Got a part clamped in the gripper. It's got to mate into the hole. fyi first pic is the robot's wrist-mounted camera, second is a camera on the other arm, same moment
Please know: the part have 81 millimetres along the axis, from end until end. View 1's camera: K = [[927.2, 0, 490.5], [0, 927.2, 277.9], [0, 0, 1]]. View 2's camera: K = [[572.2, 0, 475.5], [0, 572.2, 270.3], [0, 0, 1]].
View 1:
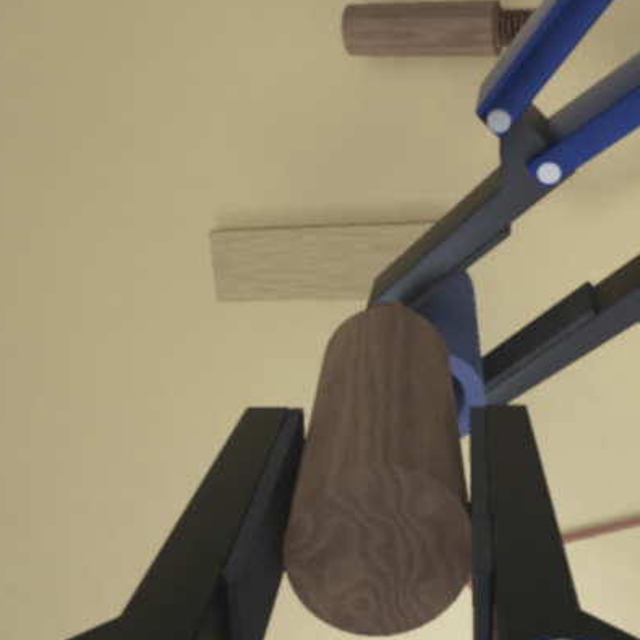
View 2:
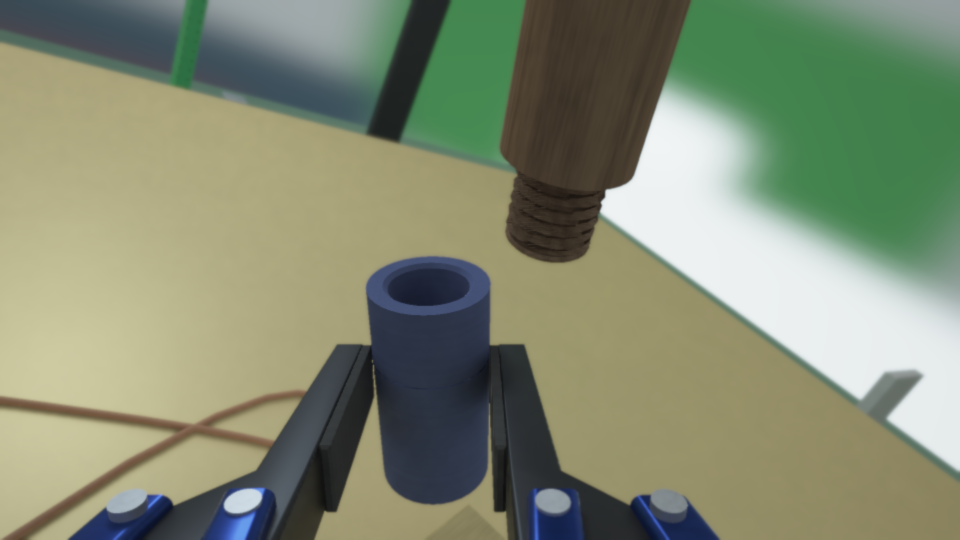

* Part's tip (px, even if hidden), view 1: [387, 339]
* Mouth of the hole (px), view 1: [426, 401]
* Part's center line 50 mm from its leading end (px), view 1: [383, 442]
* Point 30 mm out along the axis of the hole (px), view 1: [425, 487]
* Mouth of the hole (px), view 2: [428, 282]
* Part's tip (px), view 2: [546, 239]
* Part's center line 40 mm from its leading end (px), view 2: [605, 3]
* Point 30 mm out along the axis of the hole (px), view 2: [422, 142]
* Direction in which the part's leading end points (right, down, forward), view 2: [-0.13, 0.79, 0.60]
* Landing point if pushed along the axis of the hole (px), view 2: [541, 312]
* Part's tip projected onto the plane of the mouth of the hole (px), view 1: [390, 302]
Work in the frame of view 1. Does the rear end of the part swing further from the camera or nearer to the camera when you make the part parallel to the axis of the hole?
Further
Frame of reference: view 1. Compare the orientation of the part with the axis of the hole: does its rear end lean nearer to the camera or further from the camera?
Nearer
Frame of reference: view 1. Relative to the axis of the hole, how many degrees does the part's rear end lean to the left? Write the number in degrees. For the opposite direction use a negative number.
-1.3
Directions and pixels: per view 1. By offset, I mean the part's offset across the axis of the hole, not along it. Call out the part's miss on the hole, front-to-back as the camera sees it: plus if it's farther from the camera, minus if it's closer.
-24 mm
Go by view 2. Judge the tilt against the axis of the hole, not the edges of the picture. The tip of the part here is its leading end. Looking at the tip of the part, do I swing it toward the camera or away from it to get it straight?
Toward
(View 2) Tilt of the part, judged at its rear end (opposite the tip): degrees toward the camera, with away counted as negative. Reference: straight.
10.2°
